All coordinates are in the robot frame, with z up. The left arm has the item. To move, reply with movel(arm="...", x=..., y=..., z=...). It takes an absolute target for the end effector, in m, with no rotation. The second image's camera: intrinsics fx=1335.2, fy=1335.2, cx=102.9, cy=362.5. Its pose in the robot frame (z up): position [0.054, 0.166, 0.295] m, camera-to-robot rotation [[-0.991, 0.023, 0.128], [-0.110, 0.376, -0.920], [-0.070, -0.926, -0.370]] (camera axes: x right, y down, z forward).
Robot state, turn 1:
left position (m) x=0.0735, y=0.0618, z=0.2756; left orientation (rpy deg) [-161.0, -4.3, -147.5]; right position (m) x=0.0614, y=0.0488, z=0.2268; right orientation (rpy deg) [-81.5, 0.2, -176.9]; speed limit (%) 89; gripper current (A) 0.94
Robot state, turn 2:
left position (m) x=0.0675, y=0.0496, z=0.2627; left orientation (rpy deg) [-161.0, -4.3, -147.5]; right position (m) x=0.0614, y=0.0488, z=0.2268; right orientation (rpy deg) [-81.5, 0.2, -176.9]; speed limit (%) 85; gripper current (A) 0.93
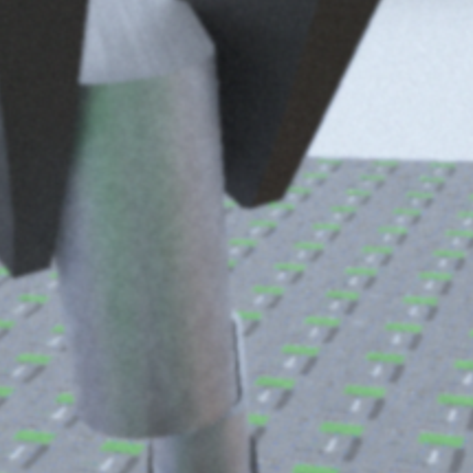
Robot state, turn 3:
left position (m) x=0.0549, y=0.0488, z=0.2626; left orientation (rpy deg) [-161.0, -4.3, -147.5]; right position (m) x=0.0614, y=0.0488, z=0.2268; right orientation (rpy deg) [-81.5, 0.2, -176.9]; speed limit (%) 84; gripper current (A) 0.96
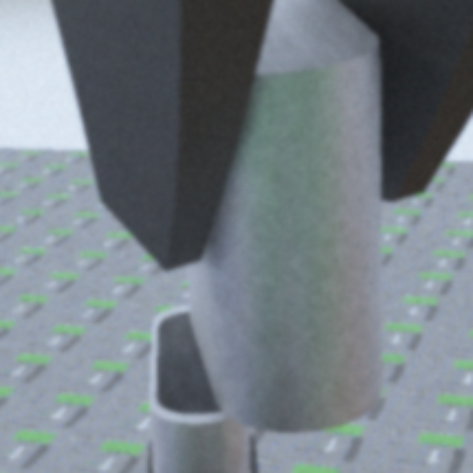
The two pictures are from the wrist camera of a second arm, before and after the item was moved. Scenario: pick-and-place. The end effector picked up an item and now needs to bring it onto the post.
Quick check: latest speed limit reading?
84%
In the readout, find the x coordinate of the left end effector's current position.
0.0549 m
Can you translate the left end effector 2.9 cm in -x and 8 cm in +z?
movel(arm="left", x=0.0259, y=0.0488, z=0.3426)
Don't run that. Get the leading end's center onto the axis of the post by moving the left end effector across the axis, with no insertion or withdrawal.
movel(arm="left", x=0.0627, y=0.0489, z=0.2627)
